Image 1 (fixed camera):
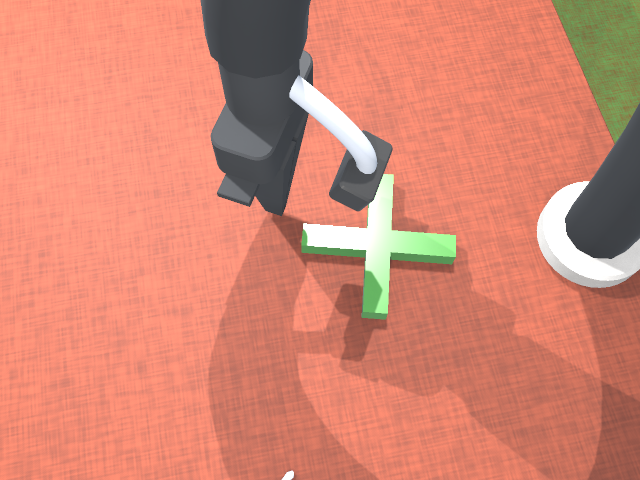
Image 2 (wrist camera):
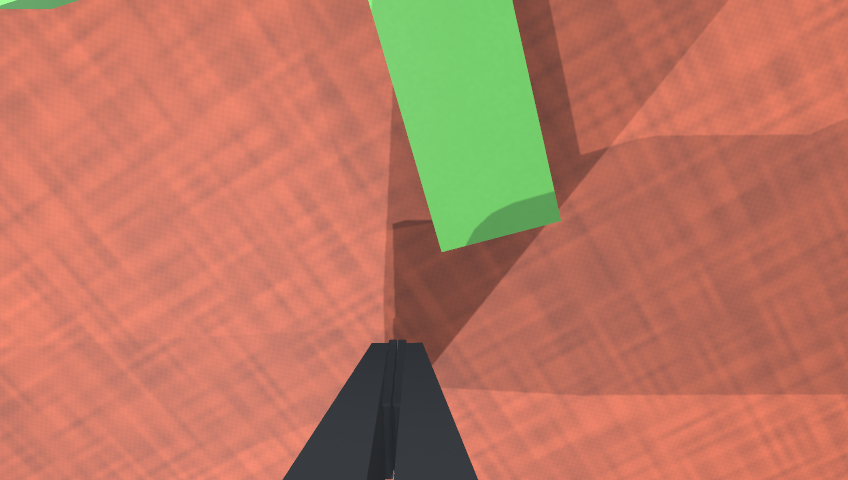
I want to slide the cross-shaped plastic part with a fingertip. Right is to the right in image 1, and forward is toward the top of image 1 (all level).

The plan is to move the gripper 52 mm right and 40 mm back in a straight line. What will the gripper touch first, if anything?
The cross-shaped plastic part
